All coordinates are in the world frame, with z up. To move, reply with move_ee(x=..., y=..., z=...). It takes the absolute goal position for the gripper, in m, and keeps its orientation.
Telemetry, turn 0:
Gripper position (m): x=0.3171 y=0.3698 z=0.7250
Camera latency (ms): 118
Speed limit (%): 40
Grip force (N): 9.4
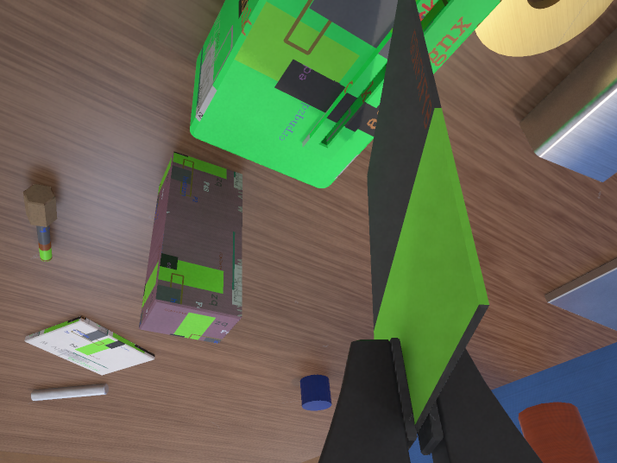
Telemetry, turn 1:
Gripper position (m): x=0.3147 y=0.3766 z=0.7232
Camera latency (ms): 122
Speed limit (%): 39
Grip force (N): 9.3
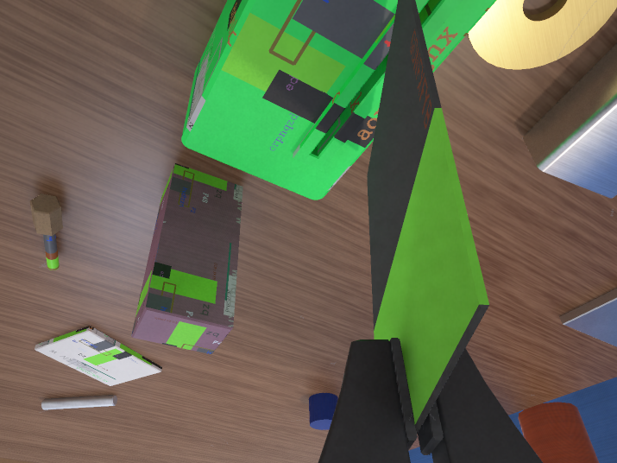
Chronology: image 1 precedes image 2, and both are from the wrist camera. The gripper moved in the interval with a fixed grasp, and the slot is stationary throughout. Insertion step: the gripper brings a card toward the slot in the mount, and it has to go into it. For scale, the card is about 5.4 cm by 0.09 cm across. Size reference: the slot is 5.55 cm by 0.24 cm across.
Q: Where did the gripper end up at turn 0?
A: x=0.3171 y=0.3698 z=0.7250

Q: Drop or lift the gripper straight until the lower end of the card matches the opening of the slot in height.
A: move_ee(x=0.3147, y=0.3766, z=0.7191)
